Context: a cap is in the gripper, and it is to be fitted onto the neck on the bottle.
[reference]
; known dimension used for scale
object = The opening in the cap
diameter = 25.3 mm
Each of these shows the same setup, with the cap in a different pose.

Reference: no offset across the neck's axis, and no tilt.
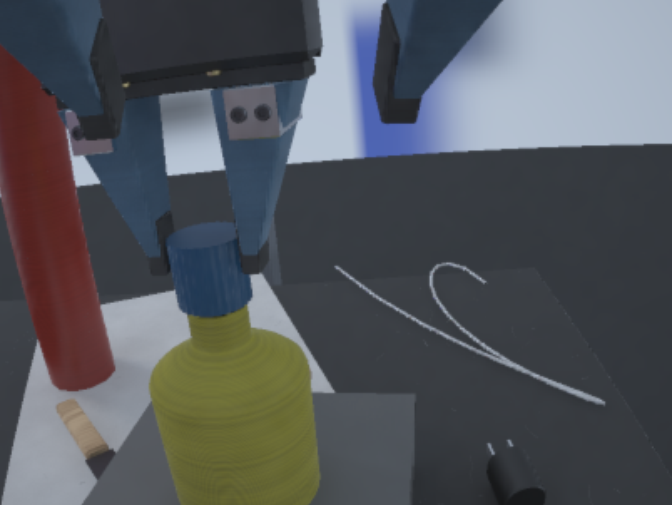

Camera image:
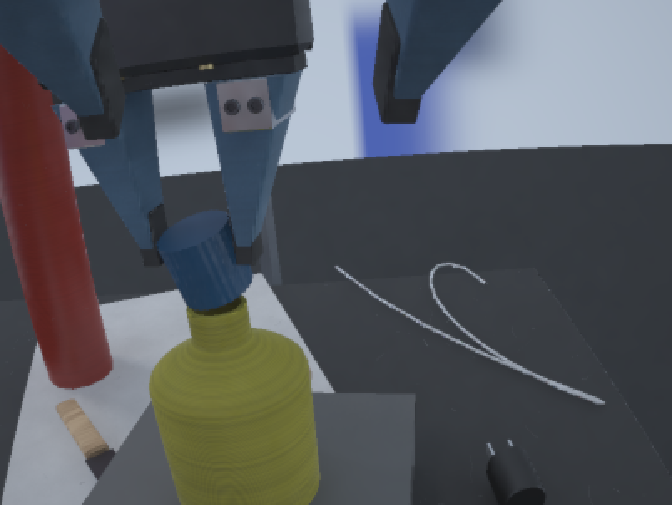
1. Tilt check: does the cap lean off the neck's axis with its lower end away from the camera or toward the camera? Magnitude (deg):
Away, 5.7°
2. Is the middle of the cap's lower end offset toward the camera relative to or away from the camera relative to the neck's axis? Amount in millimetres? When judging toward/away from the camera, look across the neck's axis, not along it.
Away, 5.1 mm
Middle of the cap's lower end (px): (218, 287)
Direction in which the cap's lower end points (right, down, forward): [0.33, 0.82, 0.47]
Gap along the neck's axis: 4.8 mm

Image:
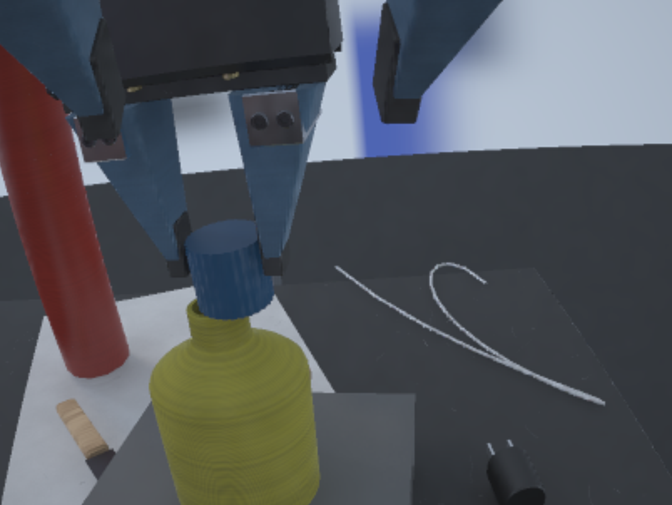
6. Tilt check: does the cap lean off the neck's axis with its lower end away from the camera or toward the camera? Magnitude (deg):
Away, 4.9°
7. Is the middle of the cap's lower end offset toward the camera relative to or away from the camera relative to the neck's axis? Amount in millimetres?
Toward, 4.1 mm
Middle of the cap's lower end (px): (236, 299)
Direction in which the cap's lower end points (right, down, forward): [0.14, 0.88, 0.45]
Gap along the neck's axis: 2.5 mm

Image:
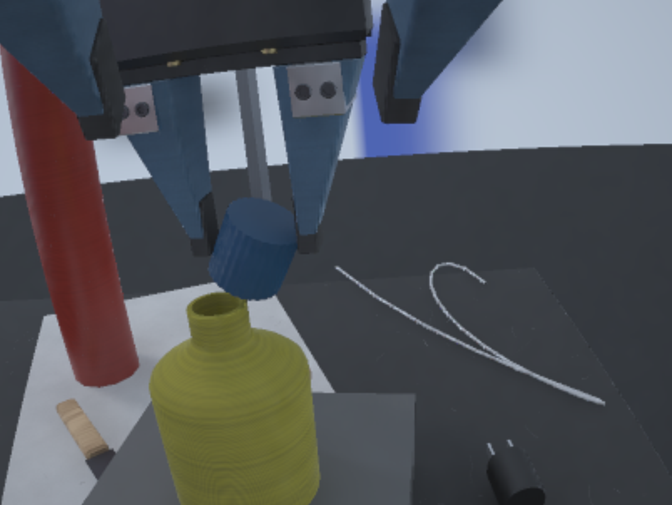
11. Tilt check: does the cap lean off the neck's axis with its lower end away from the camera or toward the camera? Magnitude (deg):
Away, 18.4°
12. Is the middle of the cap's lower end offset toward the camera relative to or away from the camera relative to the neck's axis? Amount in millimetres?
Away, 3.7 mm
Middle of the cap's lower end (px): (244, 275)
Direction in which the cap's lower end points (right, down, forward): [-0.31, 0.76, 0.57]
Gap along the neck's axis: 8.8 mm

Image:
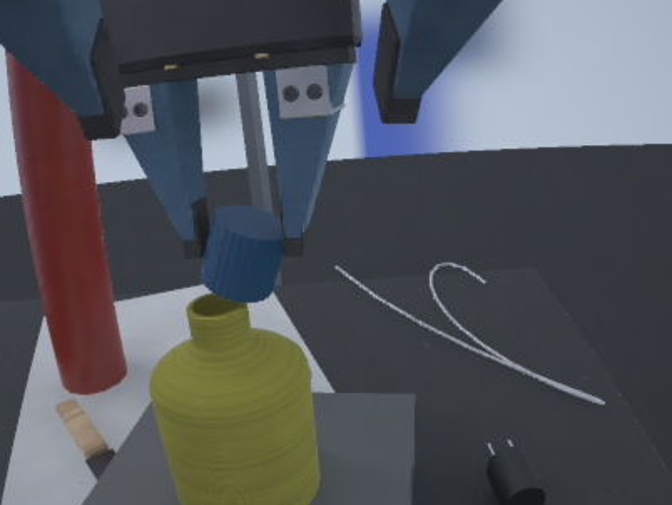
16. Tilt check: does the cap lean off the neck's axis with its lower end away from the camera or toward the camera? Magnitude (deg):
Away, 8.9°
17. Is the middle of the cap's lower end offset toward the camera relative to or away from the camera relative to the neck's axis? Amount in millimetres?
Away, 5.4 mm
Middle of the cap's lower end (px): (236, 282)
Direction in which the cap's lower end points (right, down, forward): [-0.25, 0.86, 0.45]
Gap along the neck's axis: 5.7 mm

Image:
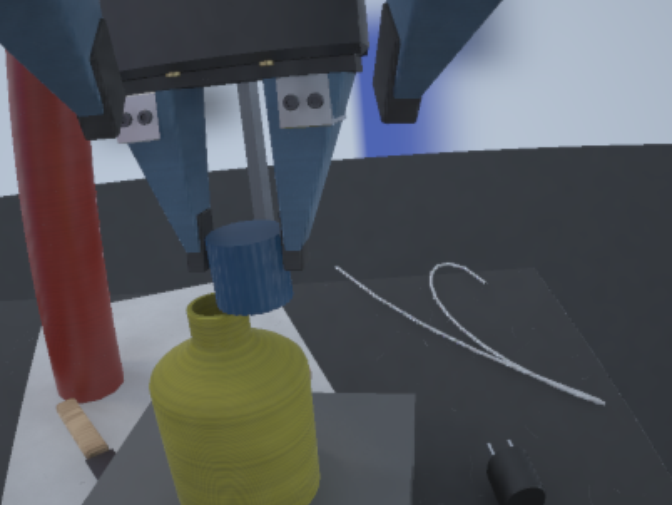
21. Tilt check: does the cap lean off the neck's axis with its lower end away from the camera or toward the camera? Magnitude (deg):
Toward, 1.0°
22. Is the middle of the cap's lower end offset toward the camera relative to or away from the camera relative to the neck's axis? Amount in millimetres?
Toward, 4.7 mm
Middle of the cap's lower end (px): (255, 298)
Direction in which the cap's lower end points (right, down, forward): [0.14, 0.93, 0.35]
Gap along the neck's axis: 1.9 mm

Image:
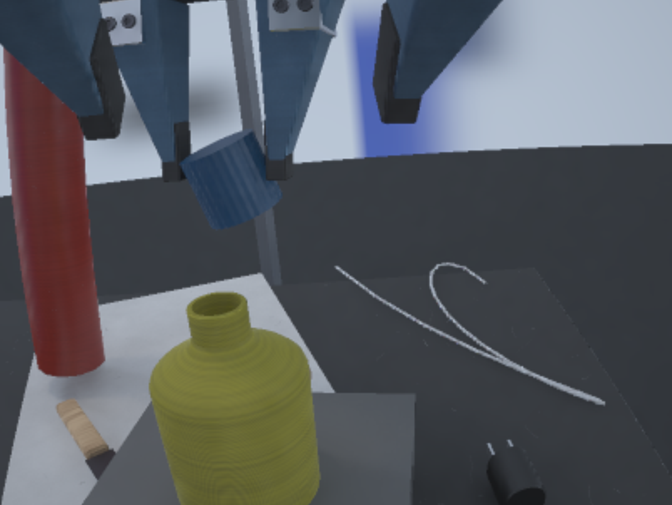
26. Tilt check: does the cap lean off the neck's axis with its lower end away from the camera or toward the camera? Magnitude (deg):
Toward, 2.9°
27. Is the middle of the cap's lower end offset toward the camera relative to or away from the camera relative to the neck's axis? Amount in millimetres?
Away, 2.5 mm
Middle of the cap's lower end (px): (246, 210)
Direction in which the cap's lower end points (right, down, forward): [0.41, 0.85, 0.33]
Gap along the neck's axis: 35.8 mm
